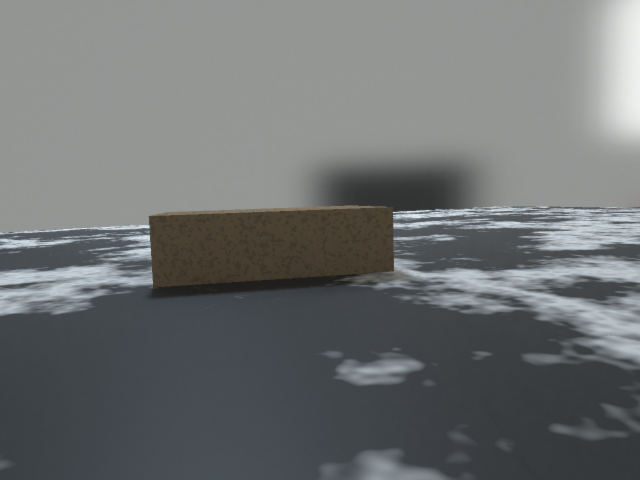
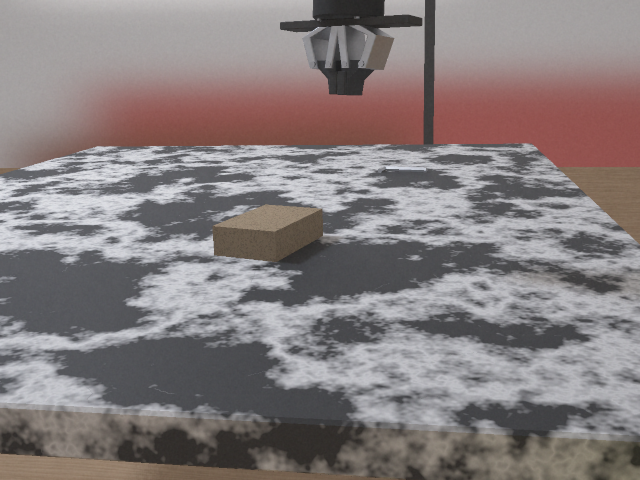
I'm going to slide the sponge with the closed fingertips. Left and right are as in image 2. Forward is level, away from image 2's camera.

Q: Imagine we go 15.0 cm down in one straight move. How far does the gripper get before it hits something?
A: About 13.8 cm
